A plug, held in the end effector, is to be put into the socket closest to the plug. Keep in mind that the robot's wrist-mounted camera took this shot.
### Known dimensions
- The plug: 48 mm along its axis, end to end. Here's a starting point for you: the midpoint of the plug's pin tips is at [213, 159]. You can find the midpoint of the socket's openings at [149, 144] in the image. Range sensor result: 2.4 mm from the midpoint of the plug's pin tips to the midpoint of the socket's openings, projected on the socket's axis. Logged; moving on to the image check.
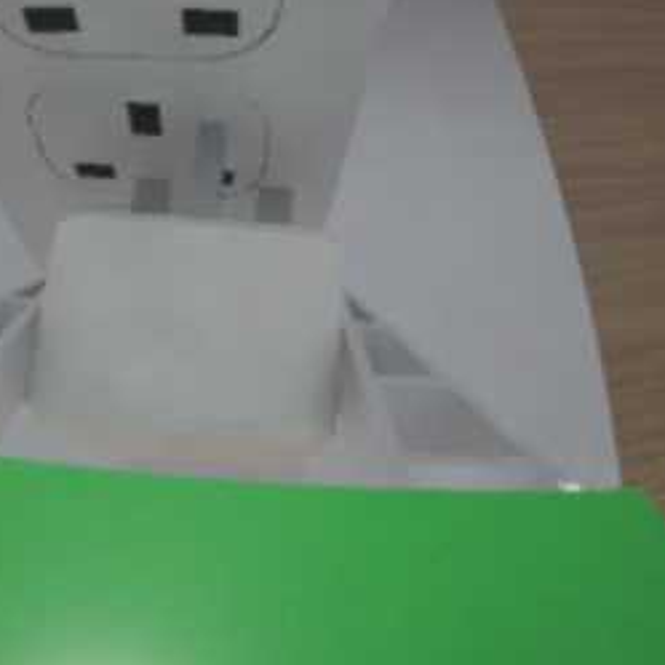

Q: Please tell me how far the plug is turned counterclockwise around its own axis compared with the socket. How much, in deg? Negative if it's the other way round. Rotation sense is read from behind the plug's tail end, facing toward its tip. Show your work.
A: Across its tip, its midline runs from [131, 153] to [297, 166]
Matched to the socket, that would run from [131, 153] to [297, 166]
So it's rolled about 0°
Answer: 0

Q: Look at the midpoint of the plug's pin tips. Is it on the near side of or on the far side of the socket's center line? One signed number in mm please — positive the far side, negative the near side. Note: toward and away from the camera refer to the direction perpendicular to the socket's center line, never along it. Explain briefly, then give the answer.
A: Tip at [213, 159], socket at [149, 144]
Gap along the axis ≈ 2.4 mm
Pushed straight in, it lands at [215, 147]
Its miss has a component of 4.9 px to the near side
Scale that way ≈ 3.2 px/mm
Offset = 4.9 / 3.2 = 1.5 mm
Answer: -1.5

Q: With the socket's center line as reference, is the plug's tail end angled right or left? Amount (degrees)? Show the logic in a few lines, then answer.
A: Tip at [213, 159]
30 mm back along its center line: [194, 329]
If it were straight, that would be at [198, 328]
The difference has a component of 3.3 px left
At about 6.6 px/mm, that's 3.3 / 6.6 = 0.5 mm
Its tail end leans asin(0.5 / 30) = 1° that way, so its tip points right
Answer: Left, 1°

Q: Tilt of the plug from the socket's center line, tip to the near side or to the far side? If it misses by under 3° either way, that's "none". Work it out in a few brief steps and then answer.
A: Tip at [213, 159]
30 mm back along its center line: [194, 329]
If it were straight, that would be at [198, 328]
The difference has a component of 1.5 px to the far side
At about 2.12 px/mm, that's 1.5 / 2.12 = 0.7 mm
Its tail end leans asin(0.7 / 30) = 1° that way, so its tip points to the near side
Answer: none
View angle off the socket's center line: 57°
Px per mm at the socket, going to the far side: 3.2
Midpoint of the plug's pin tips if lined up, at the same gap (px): [147, 156]
